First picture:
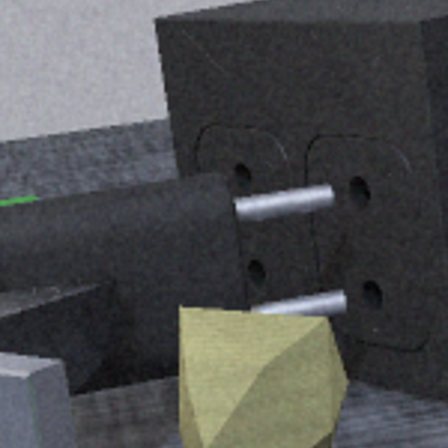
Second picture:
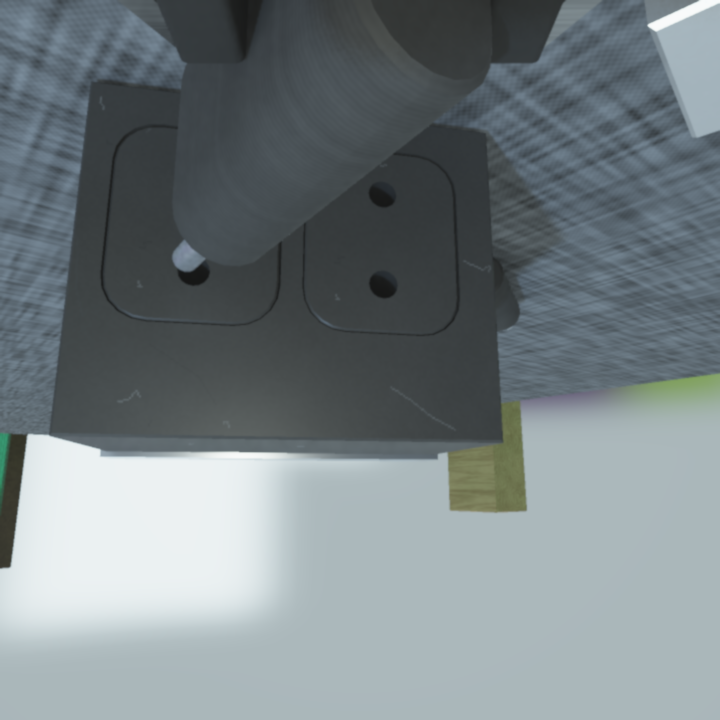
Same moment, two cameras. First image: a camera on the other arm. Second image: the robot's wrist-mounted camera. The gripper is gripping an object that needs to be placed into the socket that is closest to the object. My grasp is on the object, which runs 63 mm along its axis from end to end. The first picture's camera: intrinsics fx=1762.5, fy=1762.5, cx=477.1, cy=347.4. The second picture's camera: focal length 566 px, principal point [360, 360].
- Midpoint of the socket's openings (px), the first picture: [366, 243]
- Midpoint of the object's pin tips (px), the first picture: [338, 249]
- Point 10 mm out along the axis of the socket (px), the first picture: [322, 257]
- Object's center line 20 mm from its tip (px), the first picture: [227, 268]
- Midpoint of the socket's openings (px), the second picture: [196, 222]
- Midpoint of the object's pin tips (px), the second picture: [188, 207]
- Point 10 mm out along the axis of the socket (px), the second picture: [192, 195]
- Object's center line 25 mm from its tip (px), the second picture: [244, 135]
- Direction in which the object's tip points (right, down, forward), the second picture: [-0.55, 0.17, 0.81]
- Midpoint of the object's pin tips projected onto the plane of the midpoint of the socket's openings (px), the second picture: [191, 225]
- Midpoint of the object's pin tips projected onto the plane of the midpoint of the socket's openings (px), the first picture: [368, 240]

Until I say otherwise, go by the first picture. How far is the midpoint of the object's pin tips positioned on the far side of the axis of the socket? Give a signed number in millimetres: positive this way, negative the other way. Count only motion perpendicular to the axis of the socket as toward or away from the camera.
-1

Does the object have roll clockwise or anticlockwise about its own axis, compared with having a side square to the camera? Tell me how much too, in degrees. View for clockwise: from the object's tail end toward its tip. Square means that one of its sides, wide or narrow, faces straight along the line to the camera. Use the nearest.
Clockwise, 13°

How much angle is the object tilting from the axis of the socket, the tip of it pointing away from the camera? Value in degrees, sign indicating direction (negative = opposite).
-21

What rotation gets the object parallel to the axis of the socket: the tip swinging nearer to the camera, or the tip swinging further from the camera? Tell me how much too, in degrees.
Further, 21°

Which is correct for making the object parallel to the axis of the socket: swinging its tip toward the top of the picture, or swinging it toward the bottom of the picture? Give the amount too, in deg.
Up, 6°

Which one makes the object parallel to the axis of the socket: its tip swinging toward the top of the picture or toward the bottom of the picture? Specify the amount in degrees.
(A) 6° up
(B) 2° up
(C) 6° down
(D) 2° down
A

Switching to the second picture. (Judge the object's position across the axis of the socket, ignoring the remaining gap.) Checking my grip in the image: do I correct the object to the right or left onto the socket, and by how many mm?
Right, 1 mm

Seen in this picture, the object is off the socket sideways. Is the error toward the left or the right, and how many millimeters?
Toward the left, 1 mm

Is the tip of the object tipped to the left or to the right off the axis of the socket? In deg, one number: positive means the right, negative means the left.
-21

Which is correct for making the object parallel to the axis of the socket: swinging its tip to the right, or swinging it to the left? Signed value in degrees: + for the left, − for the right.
-21
